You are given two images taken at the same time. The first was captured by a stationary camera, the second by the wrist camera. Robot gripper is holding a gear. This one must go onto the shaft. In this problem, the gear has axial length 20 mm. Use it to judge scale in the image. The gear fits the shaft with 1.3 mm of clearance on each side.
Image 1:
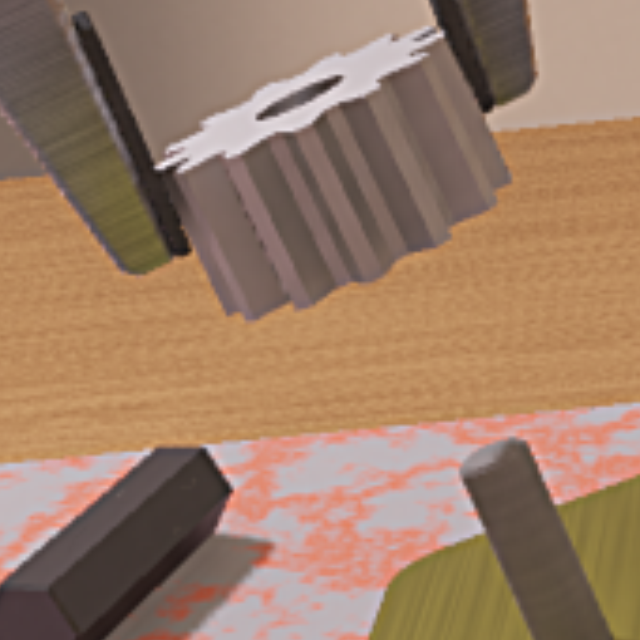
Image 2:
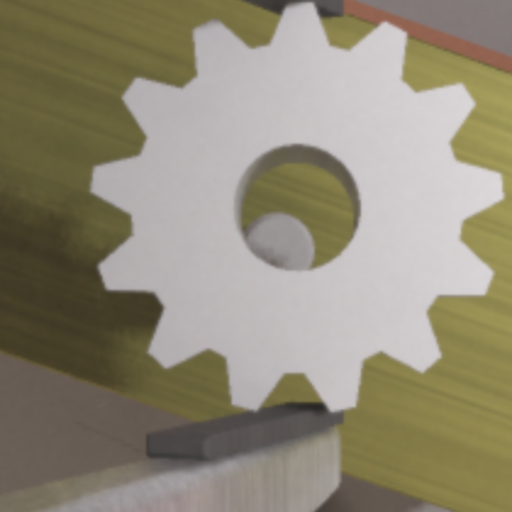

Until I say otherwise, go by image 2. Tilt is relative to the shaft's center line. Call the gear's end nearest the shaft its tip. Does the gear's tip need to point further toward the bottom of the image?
No
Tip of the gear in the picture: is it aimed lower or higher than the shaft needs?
lower
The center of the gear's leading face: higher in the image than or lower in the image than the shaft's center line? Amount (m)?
higher, 0.0031 m
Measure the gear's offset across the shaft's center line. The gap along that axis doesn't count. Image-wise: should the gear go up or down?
Down
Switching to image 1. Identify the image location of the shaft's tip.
[491, 453]
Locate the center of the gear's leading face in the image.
[368, 242]
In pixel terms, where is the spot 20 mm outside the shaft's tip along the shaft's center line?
[427, 308]
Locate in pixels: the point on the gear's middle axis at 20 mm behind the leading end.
[300, 98]
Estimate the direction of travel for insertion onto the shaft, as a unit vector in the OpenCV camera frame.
[0.39, 0.91, 0.10]
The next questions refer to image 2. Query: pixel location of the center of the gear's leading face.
[297, 219]
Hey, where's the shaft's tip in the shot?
[276, 250]
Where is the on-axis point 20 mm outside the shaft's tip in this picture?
[277, 249]
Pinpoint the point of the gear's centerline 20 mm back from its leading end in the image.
[297, 207]
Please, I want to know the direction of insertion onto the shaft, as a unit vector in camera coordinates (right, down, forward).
[-0.03, 0.00, 1.00]
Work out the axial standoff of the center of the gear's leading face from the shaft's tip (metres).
0.0302 m
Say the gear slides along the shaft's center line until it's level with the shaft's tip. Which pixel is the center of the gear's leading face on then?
[293, 225]
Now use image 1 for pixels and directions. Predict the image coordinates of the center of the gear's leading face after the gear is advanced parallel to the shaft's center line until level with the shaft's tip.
[465, 460]
